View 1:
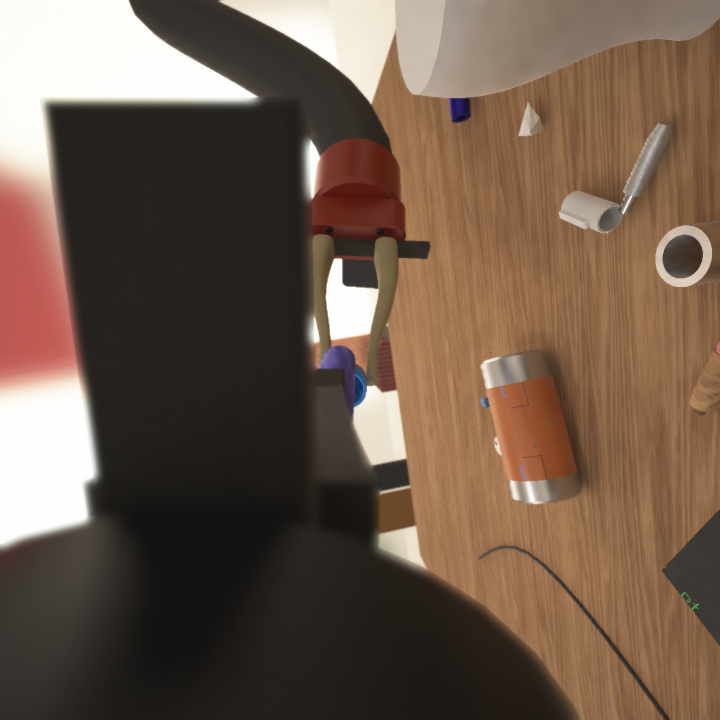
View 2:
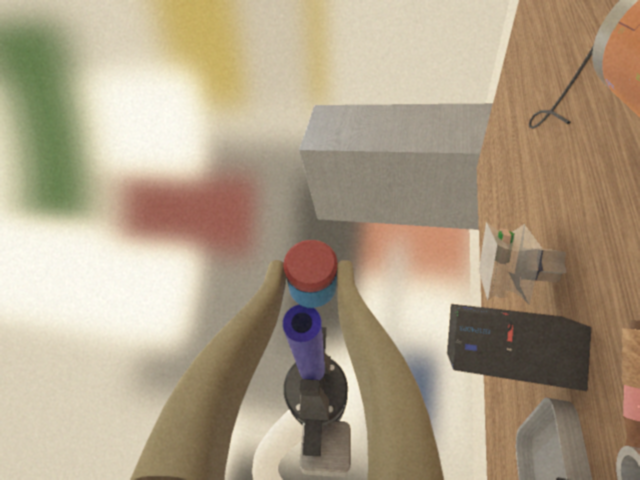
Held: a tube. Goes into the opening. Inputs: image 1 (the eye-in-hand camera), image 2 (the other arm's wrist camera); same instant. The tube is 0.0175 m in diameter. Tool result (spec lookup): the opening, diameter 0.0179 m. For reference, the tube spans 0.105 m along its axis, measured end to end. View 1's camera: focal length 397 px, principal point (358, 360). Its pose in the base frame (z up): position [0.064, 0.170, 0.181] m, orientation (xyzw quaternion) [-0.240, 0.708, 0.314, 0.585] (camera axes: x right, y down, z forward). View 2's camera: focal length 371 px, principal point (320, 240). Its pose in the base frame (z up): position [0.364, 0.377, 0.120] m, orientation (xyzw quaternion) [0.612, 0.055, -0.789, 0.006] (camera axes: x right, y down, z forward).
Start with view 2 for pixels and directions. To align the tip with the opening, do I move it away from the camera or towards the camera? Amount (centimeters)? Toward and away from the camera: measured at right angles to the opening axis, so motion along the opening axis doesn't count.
away, 1.56 cm

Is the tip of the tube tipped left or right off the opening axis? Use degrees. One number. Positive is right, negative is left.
0

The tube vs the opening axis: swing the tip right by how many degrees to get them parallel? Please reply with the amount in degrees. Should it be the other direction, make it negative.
0
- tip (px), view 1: (339, 361)
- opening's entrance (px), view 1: (346, 389)
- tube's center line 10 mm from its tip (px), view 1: (338, 365)
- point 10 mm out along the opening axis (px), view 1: (346, 394)
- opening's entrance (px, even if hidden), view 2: (312, 285)
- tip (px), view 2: (301, 322)
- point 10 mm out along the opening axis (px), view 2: (313, 293)
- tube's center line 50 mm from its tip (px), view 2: (307, 349)
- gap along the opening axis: 0.37 cm
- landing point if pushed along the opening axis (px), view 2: (301, 320)
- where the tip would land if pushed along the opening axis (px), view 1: (339, 360)
